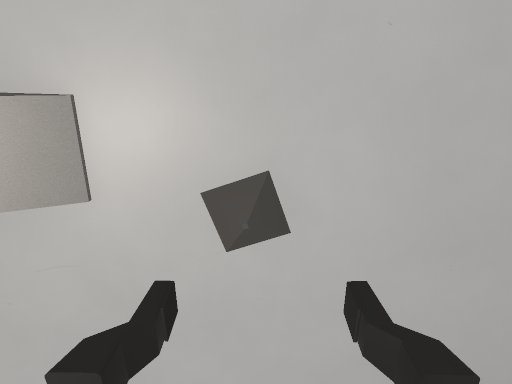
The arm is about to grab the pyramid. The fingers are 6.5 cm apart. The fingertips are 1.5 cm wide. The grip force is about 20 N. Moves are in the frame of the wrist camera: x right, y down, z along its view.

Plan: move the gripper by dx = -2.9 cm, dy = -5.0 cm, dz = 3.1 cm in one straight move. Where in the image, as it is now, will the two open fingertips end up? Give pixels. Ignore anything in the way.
[131, 172] and [266, 172]

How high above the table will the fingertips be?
1.9 cm

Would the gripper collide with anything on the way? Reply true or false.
false

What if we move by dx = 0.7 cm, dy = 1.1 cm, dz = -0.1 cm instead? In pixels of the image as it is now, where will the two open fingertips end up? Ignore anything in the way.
[192, 326] and [362, 327]

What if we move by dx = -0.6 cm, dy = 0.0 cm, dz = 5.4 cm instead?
[188, 265] and [306, 265]
